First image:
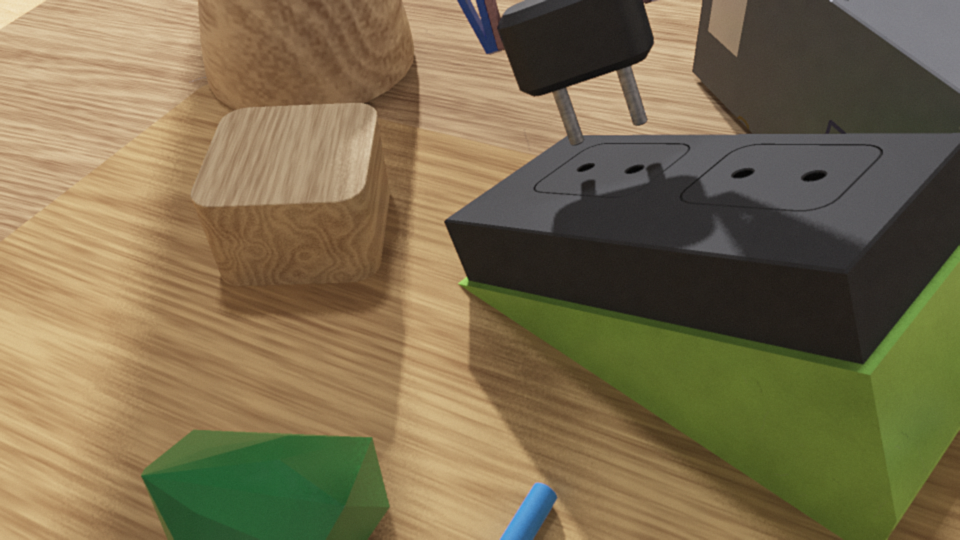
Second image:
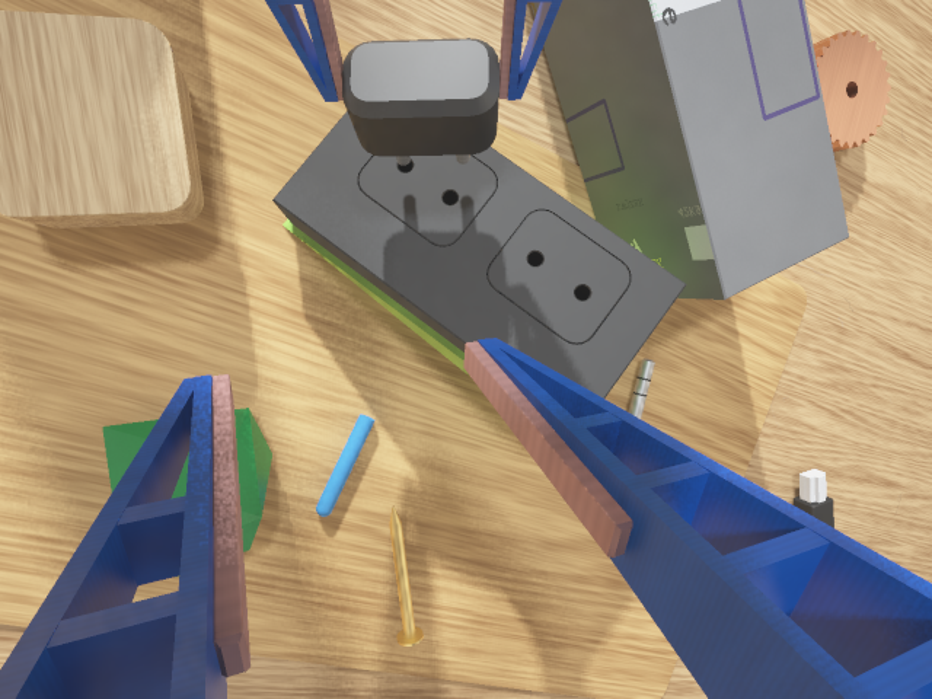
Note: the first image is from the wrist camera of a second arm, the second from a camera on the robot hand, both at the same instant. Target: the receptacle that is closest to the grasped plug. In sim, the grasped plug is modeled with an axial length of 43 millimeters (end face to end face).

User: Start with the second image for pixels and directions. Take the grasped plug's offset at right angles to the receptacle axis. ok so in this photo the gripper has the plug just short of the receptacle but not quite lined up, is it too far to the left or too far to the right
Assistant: too far to the right
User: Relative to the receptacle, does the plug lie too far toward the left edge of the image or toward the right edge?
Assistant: It lies too far toward the right edge.
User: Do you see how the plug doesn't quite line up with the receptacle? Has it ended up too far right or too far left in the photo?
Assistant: It's ended up too far right.
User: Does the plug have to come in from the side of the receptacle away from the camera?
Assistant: Yes
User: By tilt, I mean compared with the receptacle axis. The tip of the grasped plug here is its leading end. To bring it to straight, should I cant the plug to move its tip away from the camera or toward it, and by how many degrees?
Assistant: Tip away from the camera, 2°
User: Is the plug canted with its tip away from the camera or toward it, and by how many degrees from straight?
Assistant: Tip toward the camera, 2°
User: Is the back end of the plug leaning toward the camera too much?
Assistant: No
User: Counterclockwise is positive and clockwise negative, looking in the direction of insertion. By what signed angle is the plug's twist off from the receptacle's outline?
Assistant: +37°
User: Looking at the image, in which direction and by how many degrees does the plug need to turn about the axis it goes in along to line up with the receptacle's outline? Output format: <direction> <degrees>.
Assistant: clockwise 37
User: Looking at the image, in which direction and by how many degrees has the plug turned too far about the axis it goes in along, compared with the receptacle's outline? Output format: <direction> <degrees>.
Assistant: counterclockwise 37
